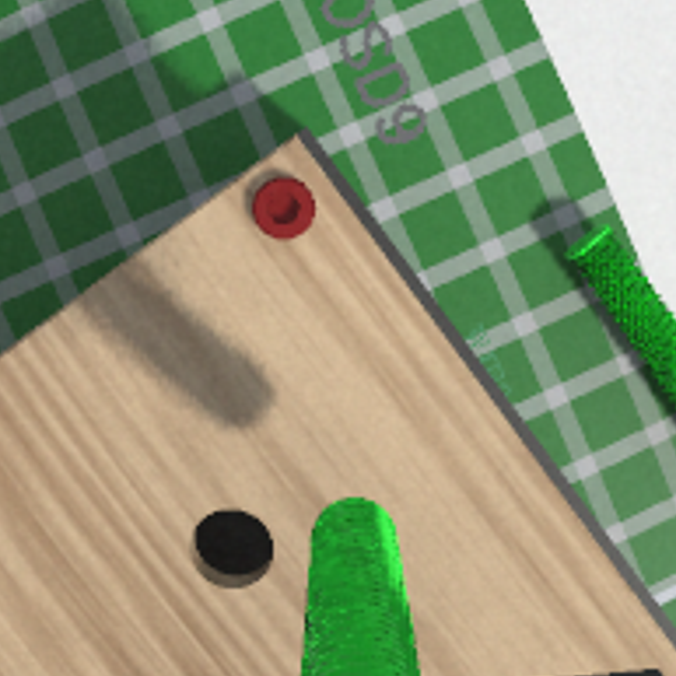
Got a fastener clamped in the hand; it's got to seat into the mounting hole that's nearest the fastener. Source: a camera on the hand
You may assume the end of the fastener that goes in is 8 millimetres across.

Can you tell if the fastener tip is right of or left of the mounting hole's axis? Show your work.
Tip at (354, 536), mounting hole at (231, 549)
Gap along the axis ≈ 19.1 mm
Pushed straight in, it lands at (351, 485)
Its miss has a component of 110.4 px right
Scale that way ≈ 9.34 px/mm
Offset = 110.4 / 9.34 = 11.8 mm
=> right
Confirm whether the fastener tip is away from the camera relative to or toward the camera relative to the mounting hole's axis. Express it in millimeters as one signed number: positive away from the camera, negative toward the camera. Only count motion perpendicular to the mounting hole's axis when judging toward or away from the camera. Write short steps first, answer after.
Tip at (354, 536), mounting hole at (231, 549)
Gap along the axis ≈ 19.1 mm
Pushed straight in, it lands at (351, 485)
Its miss has a component of 79.4 px toward the camera
Scale that way ≈ 8.86 px/mm
Offset = 79.4 / 8.86 = 9.0 mm
=> -9.0
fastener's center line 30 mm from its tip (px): (359, 657)
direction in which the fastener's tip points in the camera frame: [0.02, 0.01, 1.00]
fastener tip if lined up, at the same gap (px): (214, 608)
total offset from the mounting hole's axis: 14.8 mm
